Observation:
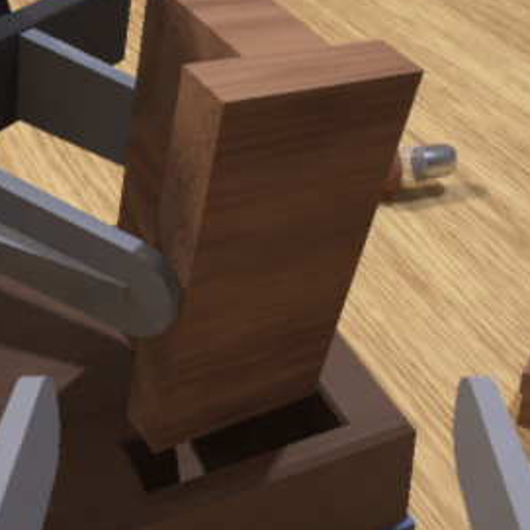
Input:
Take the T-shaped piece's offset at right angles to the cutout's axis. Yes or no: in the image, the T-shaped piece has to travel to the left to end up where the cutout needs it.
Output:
No

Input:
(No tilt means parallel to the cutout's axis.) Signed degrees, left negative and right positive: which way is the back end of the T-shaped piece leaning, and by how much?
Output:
+13°

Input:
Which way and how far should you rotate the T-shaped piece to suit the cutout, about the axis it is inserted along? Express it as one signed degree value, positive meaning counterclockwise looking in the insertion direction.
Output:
-12°

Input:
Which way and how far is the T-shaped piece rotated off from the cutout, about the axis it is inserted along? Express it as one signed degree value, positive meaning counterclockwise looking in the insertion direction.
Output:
+12°

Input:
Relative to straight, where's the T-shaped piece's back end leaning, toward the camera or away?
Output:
It's leaning toward the camera.
